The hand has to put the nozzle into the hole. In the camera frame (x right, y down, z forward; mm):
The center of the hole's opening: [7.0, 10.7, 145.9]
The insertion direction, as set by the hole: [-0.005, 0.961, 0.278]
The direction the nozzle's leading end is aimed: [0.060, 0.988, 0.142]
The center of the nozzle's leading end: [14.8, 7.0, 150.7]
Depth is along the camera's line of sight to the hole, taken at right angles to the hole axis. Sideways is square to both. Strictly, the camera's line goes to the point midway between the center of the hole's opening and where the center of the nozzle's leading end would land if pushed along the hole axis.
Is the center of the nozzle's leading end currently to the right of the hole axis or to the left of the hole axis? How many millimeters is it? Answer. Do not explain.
Right, 7.3 mm
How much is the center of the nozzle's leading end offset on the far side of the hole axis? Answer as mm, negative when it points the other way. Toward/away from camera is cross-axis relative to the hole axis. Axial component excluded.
6.2
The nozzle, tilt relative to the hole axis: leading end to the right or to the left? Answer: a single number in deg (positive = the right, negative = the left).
4
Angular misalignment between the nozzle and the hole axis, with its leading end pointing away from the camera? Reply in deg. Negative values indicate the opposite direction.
-8
